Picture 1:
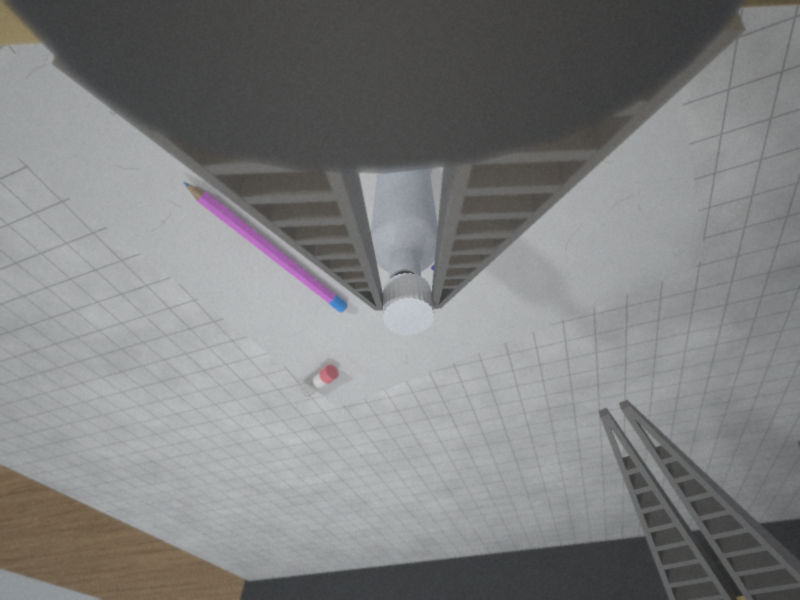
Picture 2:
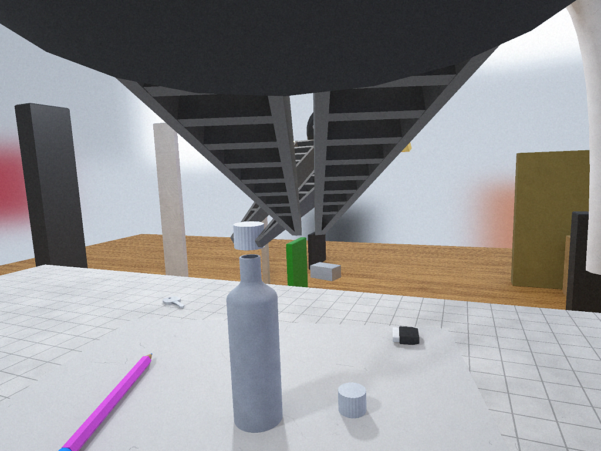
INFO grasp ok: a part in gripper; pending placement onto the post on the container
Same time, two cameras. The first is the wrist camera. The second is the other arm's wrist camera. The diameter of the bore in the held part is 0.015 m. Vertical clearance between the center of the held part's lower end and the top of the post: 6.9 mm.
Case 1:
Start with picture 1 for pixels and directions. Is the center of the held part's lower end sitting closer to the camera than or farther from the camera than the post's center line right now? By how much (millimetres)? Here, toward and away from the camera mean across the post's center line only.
farther, 0.5 mm

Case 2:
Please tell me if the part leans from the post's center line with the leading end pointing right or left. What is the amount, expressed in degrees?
left, 2°
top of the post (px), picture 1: (405, 281)
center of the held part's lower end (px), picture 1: (406, 291)
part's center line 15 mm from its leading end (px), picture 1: (408, 316)
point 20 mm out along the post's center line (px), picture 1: (405, 311)
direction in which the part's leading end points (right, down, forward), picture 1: [-0.03, -0.66, 0.75]
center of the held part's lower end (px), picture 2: (249, 246)
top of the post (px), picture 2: (249, 256)
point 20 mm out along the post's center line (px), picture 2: (248, 227)
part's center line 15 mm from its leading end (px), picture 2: (248, 224)
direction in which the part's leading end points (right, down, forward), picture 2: [0.02, 0.98, 0.18]
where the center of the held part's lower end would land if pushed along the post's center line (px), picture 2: (250, 256)
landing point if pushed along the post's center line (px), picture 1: (406, 282)
